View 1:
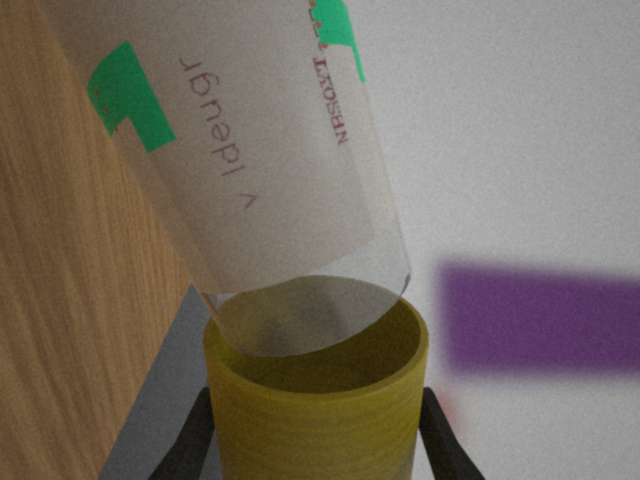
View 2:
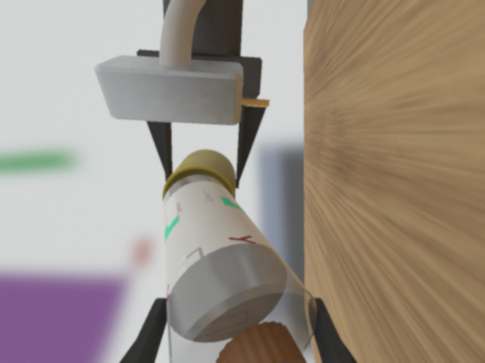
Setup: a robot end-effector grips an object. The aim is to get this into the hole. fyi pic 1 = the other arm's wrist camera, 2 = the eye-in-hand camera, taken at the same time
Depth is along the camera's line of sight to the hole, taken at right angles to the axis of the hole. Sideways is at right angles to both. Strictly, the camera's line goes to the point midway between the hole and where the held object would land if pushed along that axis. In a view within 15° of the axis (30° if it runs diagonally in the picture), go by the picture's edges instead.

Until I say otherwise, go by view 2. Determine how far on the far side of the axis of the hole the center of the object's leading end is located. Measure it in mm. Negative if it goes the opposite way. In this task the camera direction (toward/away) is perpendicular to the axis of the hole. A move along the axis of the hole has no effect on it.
-0.2
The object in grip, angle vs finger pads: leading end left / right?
left
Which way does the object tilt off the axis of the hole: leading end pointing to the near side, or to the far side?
far side
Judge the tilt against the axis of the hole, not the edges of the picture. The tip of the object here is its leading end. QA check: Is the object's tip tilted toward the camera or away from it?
The tip is tilted 9° away from the camera.
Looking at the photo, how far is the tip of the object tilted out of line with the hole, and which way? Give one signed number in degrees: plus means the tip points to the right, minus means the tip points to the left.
-17°
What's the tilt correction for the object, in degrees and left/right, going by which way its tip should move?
17° right
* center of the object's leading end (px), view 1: [315, 289]
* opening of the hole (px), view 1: [316, 315]
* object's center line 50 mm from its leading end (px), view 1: [246, 113]
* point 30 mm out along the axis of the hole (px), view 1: [315, 218]
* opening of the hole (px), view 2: [199, 201]
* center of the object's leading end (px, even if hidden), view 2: [197, 205]
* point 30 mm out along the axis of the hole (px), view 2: [192, 219]
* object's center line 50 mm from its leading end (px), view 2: [210, 238]
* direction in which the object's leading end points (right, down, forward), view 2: [-0.34, -0.35, 0.87]
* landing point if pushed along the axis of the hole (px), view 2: [199, 200]
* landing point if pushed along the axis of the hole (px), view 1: [316, 315]
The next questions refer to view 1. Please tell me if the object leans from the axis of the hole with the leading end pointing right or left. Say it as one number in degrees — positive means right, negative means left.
19
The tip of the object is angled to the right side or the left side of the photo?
It is angled to the right side.
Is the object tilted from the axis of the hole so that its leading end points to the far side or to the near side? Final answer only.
far side
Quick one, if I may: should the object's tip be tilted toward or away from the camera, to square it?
Toward
